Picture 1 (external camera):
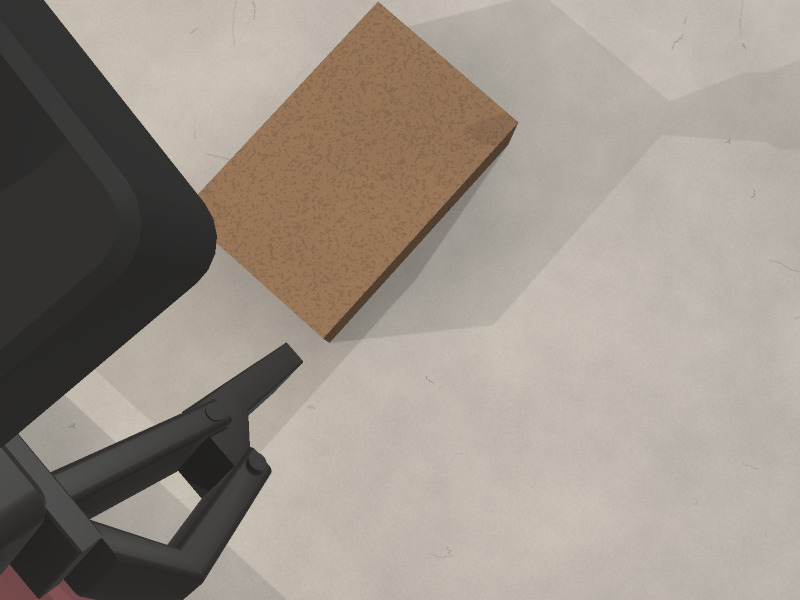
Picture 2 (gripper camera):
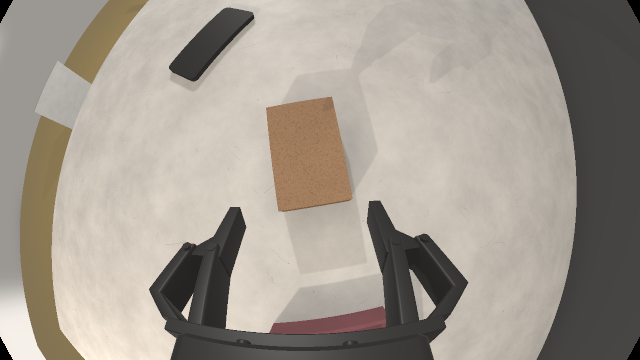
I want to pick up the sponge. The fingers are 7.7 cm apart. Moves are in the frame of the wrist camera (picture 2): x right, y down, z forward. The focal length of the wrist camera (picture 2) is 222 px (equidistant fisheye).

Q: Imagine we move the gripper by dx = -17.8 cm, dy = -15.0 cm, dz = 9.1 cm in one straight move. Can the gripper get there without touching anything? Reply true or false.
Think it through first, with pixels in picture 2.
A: Path of the gripper's tip: (304, 215) to (174, 80)
Height above the table: 8.5 cm to 2.0 cm
Nothing is in the way.
Answer: true
